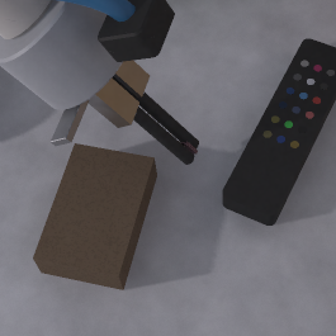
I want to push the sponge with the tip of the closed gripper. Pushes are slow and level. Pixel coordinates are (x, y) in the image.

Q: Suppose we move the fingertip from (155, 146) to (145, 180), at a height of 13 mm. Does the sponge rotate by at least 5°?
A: Yes.

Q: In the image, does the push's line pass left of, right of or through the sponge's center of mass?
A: Right of it

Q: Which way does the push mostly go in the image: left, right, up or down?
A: down
